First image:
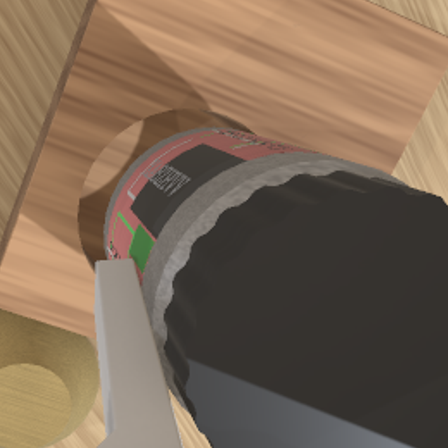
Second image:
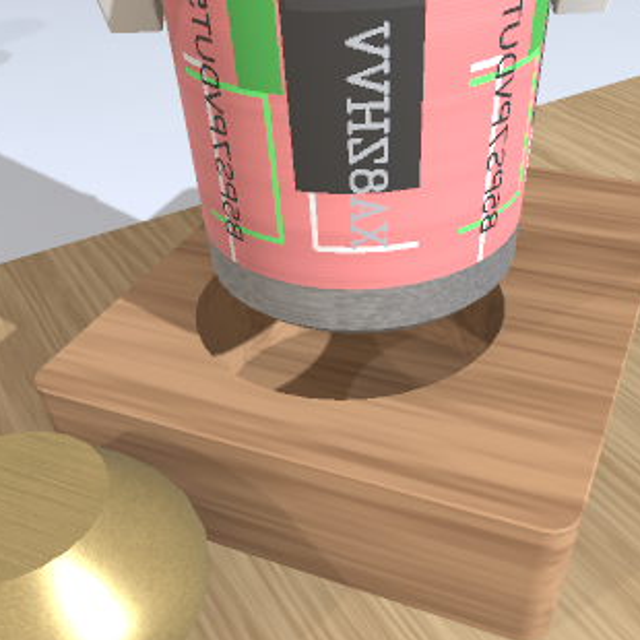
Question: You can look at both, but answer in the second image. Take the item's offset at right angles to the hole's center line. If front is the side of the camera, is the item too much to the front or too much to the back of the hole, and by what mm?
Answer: Too much to the front, 1 mm.

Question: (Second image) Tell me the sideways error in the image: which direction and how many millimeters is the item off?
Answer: Right, 2 mm

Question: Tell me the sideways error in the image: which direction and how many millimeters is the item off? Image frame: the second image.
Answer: Right, 2 mm

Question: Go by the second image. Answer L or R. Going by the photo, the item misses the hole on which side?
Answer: R
